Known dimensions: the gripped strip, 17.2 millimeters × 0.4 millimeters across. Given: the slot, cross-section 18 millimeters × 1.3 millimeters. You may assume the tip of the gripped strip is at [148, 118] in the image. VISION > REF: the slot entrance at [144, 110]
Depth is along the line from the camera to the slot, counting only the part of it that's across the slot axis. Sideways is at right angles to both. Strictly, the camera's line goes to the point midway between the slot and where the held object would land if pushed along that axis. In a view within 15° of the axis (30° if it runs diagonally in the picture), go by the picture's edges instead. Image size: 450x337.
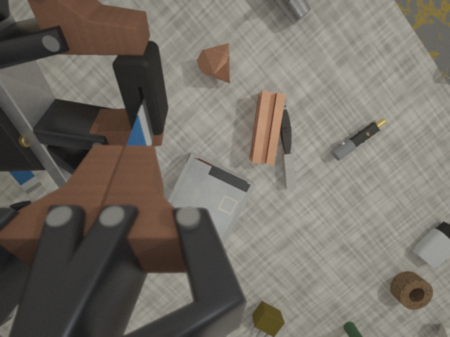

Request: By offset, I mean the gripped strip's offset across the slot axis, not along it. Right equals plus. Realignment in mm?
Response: -2.4 mm
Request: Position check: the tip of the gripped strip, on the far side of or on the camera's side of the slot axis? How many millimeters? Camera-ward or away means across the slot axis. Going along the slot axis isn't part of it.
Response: far side, 3.0 mm
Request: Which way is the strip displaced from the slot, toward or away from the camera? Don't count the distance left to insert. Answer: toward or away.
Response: away
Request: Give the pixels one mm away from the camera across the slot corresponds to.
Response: 2.2
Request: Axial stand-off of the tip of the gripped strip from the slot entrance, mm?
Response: 0.2 mm
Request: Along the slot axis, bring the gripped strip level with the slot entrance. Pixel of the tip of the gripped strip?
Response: [149, 118]
